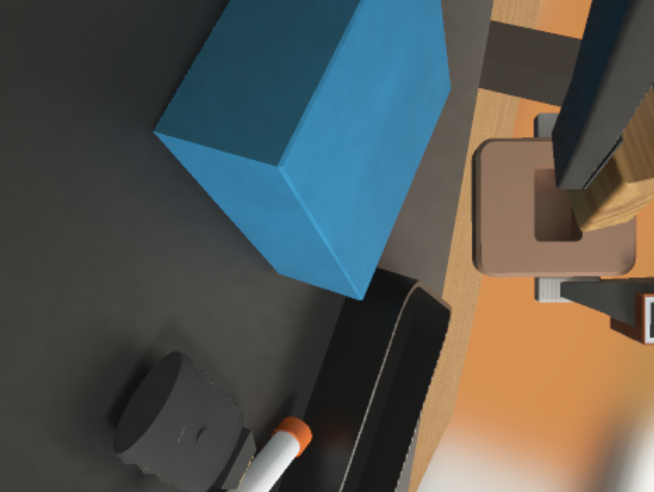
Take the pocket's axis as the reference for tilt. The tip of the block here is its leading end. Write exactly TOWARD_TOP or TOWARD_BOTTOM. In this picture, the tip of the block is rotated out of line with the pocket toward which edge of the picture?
TOWARD_BOTTOM

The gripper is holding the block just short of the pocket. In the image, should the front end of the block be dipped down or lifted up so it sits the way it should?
up

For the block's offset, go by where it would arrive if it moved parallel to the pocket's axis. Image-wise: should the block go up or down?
Down

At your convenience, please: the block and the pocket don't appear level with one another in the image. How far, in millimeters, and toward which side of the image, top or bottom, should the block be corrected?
Toward the bottom, 2.8 mm

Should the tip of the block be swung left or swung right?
It should be swung right.

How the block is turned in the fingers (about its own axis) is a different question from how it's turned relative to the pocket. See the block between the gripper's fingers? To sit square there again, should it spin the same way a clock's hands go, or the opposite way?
It should spin the same way as a clock's hands, by 13°.

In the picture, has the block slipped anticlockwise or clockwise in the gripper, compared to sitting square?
anticlockwise

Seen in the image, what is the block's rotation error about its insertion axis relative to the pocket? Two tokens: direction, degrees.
anticlockwise 13

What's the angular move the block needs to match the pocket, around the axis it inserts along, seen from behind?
13 degrees clockwise
